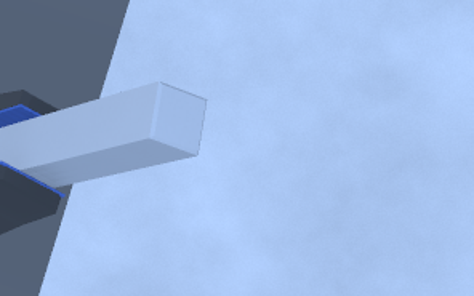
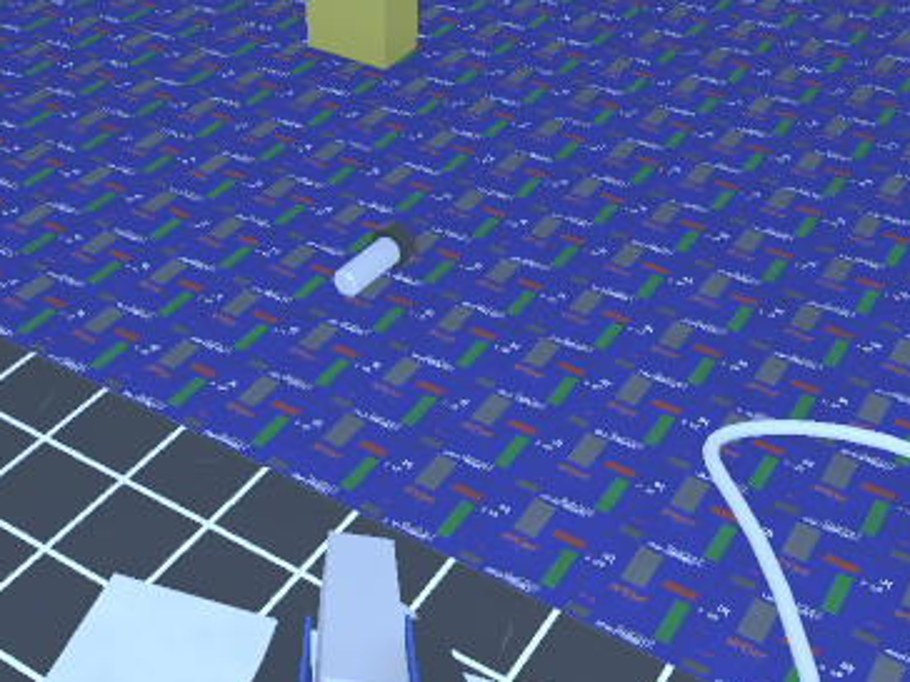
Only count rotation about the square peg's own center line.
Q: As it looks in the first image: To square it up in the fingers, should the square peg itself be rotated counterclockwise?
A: No
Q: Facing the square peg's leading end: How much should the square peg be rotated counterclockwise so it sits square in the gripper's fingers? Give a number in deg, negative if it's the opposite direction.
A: -9
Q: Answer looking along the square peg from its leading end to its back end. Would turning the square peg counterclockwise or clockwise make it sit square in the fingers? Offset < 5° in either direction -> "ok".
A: Clockwise
